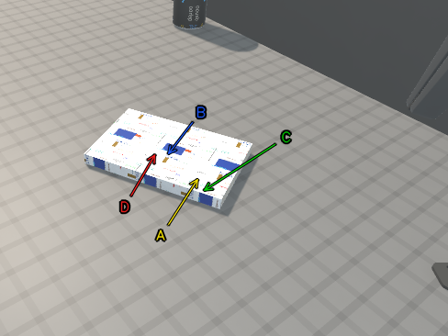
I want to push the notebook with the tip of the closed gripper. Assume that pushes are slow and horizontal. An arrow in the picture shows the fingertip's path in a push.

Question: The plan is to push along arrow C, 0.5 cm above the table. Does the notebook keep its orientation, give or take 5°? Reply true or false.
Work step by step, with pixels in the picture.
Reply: The push goes from (275, 144) to (204, 190).
In the picture, it goes mostly left.
The center of mass is at (169, 153).
The push's line passes below the center of mass.
Pushing left, below the center of mass, turns it clockwise.
Answer: false
